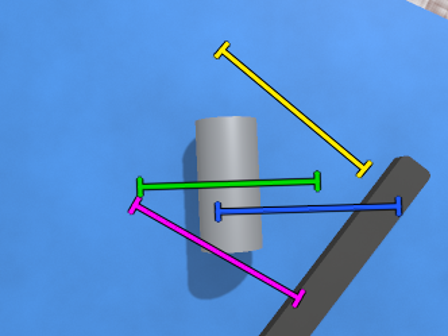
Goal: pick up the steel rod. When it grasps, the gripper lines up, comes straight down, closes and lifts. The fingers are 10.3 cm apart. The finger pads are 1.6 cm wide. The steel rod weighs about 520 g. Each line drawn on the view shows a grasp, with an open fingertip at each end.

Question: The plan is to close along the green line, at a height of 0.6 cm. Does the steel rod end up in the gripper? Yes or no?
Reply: Yes
